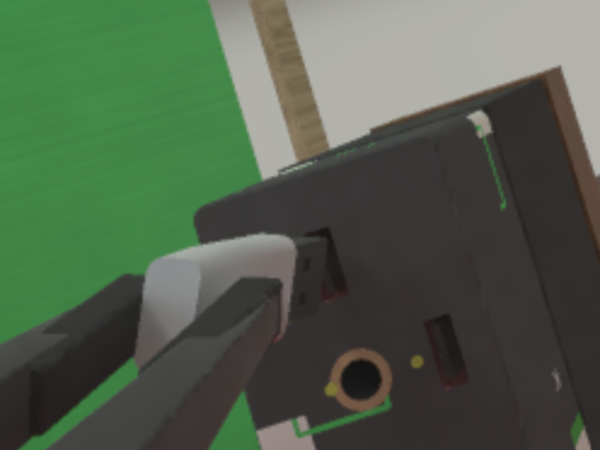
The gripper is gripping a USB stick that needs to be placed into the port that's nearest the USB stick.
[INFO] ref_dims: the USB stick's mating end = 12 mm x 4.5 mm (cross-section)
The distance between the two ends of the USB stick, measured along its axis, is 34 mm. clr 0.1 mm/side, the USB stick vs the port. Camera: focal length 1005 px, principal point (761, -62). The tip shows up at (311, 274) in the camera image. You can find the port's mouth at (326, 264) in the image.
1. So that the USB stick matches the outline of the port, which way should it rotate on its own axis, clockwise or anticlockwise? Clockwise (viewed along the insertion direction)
Anticlockwise

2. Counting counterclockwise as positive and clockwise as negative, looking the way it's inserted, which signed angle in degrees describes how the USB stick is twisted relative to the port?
-21°

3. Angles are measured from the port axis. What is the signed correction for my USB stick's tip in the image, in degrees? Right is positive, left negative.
-7°

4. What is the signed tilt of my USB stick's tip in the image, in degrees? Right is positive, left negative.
7°

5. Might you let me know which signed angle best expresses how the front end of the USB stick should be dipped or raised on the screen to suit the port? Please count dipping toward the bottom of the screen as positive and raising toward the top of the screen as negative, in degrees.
-8°

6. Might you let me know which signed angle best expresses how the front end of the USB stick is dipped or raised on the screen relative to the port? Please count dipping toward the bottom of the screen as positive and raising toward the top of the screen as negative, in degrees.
+8°

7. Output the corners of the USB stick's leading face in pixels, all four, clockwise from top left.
(303, 236), (328, 238), (318, 314), (293, 311)

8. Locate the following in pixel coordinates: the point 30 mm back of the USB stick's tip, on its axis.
(188, 309)

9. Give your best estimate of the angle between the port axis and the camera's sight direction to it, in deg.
27°

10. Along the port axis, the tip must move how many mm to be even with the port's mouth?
5.8 mm
